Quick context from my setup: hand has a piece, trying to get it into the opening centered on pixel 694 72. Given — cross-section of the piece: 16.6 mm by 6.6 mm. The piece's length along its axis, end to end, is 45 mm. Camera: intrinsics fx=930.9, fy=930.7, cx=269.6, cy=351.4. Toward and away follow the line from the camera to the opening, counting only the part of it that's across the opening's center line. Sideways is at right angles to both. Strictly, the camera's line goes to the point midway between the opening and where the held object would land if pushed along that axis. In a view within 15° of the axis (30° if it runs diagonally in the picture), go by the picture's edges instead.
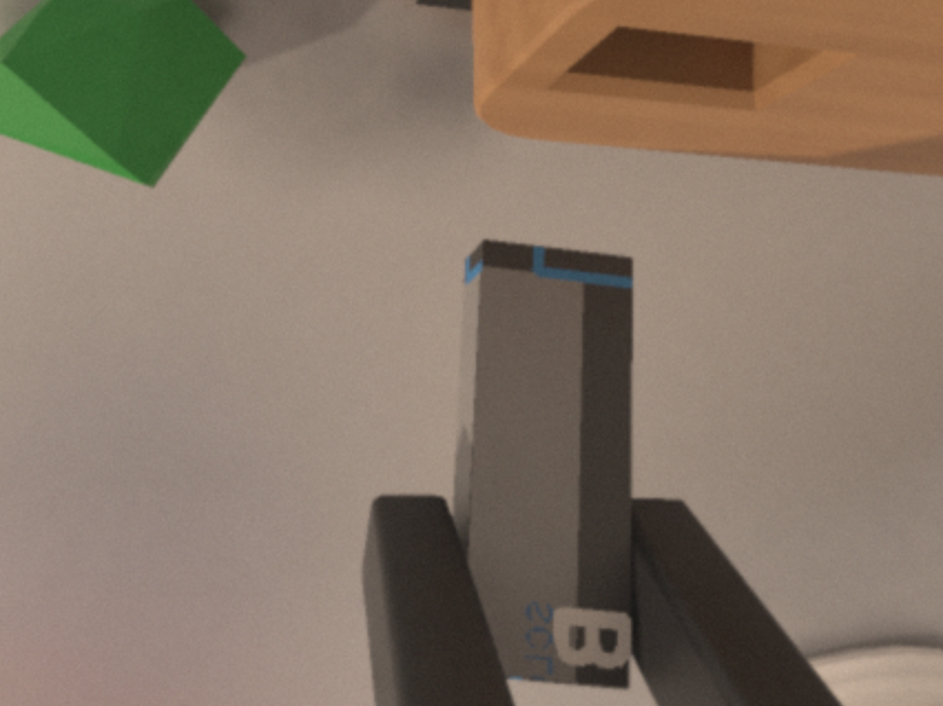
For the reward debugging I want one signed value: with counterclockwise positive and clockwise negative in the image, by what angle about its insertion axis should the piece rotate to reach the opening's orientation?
-6°

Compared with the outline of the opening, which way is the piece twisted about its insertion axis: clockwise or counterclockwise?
It's twisted counterclockwise.

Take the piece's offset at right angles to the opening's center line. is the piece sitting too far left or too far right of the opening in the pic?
too far left

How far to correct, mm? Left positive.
-14.4 mm

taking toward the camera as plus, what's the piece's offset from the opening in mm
-16.9 mm

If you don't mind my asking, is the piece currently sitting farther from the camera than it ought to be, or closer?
farther

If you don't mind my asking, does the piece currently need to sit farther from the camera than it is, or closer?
closer

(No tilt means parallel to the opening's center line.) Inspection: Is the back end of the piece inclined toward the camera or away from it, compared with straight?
The back end is inclined 6° toward the camera.

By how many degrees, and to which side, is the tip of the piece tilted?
2° to the right

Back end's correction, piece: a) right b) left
a

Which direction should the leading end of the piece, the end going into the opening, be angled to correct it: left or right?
left
